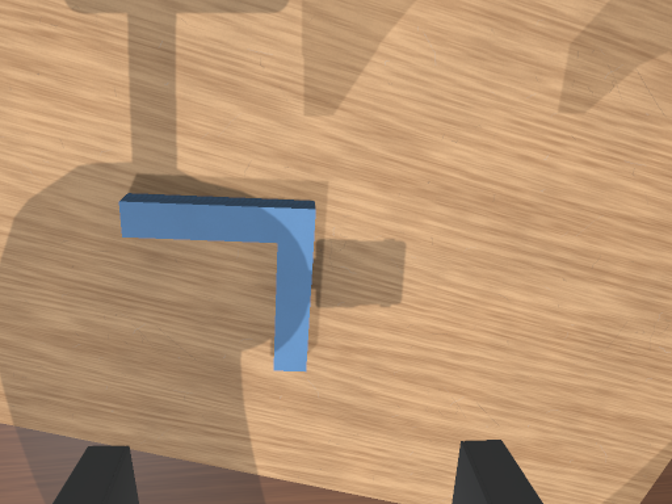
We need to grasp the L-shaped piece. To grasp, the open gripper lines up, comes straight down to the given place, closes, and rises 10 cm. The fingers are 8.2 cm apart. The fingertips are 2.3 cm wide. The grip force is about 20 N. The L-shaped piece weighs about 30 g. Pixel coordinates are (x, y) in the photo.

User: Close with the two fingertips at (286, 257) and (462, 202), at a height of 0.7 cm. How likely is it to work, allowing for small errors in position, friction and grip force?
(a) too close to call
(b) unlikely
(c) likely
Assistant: b
